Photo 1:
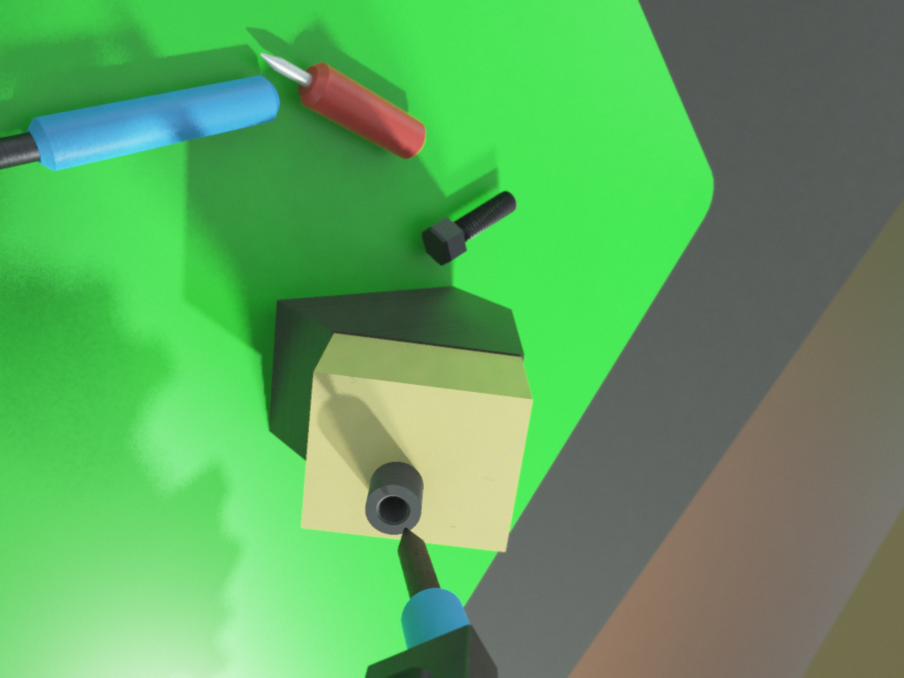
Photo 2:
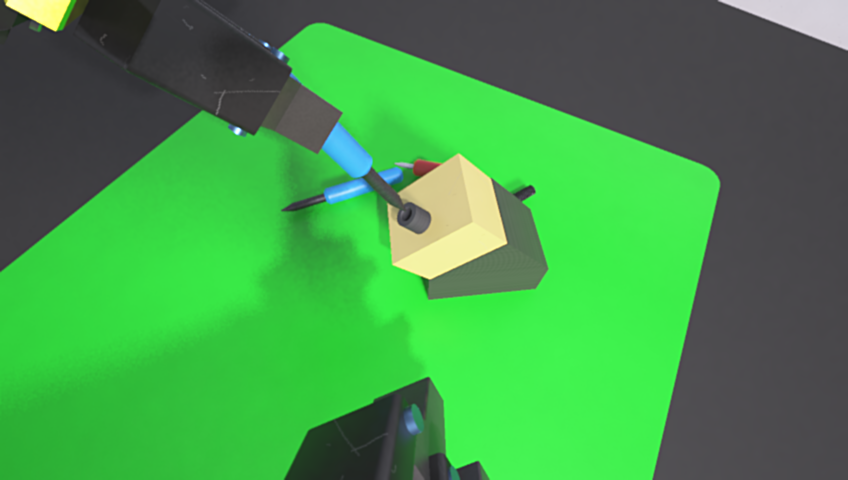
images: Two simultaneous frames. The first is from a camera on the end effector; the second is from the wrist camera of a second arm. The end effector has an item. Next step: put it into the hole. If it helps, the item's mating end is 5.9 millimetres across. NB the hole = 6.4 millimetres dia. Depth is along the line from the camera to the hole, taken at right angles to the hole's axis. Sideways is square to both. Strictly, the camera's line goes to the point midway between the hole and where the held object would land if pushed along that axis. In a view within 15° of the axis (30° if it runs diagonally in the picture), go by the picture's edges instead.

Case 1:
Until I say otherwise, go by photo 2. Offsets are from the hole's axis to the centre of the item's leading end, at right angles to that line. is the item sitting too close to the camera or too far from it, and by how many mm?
too close to the camera, 3.4 mm
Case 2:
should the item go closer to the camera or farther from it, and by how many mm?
farther from the camera, 3.4 mm
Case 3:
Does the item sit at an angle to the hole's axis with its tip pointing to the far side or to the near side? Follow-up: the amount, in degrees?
far side, 3°
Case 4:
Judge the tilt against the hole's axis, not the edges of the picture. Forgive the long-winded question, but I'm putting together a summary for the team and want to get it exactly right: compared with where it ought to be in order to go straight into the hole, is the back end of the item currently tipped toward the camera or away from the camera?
Toward
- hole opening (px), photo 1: (393, 510)
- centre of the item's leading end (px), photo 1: (405, 529)
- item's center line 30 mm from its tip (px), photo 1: (430, 609)
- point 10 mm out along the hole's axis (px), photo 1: (389, 536)
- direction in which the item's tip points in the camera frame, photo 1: [-0.20, -0.22, 0.96]
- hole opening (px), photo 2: (406, 214)
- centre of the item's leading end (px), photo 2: (405, 210)
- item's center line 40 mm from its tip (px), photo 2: (347, 153)
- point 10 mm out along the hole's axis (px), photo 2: (390, 205)
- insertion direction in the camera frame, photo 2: [0.65, 0.32, 0.70]
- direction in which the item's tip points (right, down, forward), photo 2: [0.50, 0.48, 0.72]
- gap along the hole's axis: 4.1 mm
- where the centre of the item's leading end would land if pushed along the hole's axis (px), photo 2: (411, 214)
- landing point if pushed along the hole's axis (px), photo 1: (406, 518)
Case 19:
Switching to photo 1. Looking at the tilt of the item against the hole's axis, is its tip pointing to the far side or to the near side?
far side
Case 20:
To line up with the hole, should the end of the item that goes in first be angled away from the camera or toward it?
toward
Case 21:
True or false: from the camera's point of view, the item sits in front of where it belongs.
False
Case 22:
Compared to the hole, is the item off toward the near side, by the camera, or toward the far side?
Toward the far side, 1.7 mm.
